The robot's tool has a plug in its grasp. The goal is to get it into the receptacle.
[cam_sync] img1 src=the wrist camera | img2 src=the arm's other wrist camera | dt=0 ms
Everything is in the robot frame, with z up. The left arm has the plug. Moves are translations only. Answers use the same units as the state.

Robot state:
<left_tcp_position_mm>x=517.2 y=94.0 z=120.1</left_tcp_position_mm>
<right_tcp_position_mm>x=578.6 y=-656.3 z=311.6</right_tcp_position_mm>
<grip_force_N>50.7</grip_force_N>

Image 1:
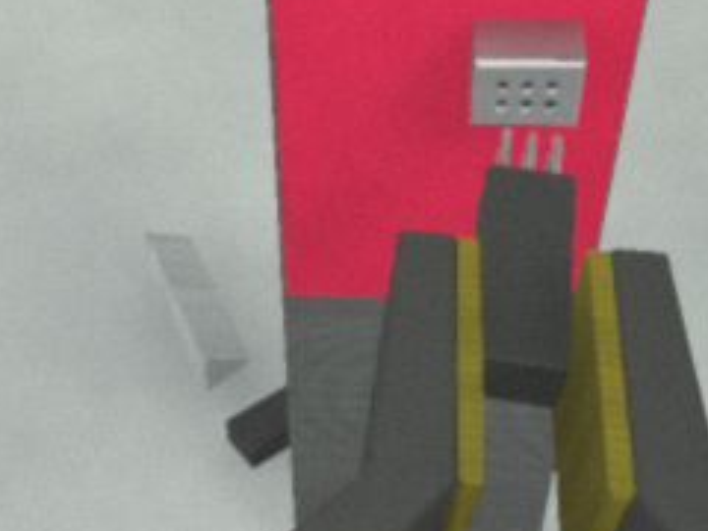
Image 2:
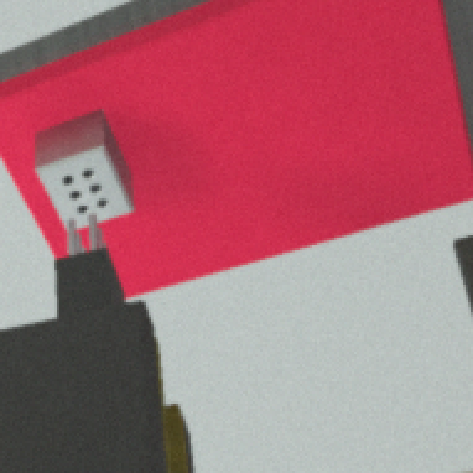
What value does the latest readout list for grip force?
50.7 N

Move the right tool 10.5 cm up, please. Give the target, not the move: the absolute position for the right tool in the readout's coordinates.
x=578.6 y=-656.3 z=416.6
